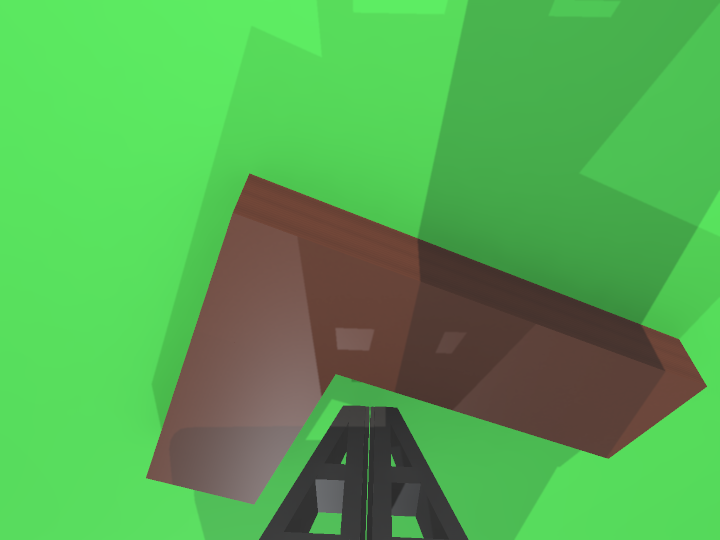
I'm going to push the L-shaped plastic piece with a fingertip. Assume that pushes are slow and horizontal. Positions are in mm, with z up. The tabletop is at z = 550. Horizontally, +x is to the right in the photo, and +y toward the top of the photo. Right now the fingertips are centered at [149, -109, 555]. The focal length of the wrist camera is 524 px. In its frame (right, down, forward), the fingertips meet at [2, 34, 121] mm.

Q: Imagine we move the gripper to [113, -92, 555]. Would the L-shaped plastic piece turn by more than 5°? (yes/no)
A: yes

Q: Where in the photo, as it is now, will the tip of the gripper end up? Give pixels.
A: [203, 363]

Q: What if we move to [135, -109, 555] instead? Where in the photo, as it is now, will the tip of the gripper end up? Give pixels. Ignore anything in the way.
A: [307, 414]

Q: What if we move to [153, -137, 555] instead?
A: [383, 481]
